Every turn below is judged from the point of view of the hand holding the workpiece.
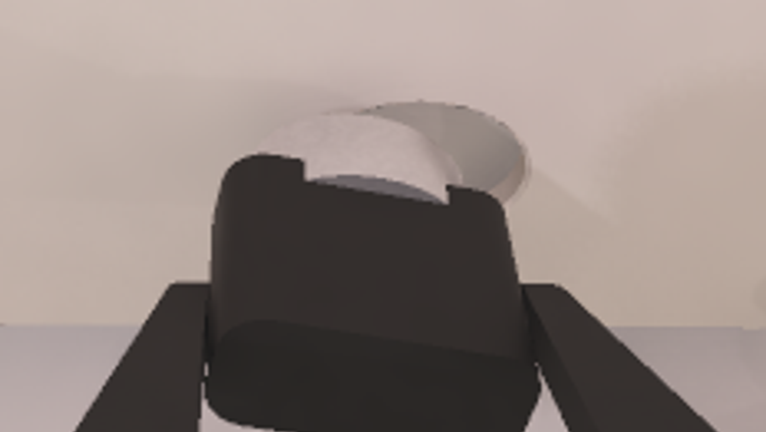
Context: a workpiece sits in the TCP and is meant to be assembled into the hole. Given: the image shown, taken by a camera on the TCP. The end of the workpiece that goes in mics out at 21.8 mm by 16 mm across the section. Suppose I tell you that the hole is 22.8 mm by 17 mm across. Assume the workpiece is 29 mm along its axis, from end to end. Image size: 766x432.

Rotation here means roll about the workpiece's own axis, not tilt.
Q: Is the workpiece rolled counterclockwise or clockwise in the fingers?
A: clockwise
